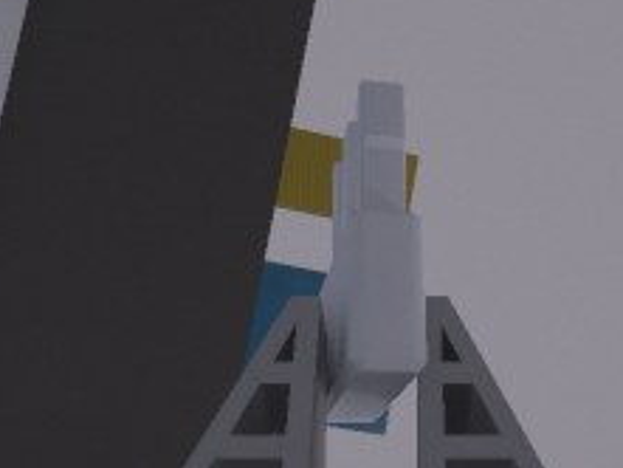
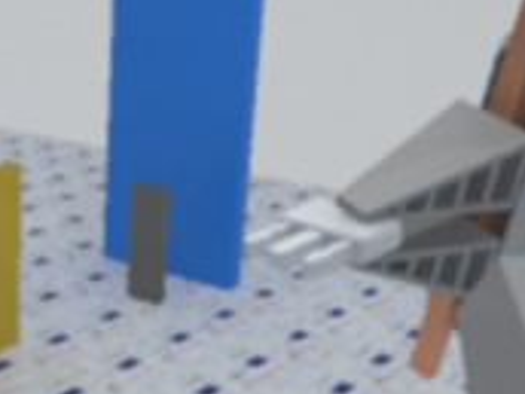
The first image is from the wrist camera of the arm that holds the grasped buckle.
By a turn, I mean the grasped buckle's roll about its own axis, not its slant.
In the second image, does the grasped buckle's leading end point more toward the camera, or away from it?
toward

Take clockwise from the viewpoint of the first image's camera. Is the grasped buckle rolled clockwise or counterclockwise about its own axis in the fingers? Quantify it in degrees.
clockwise, 12 degrees

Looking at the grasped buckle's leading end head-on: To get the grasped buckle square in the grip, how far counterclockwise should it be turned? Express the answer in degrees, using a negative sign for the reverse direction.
-12

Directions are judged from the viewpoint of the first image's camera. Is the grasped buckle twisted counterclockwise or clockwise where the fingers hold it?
clockwise
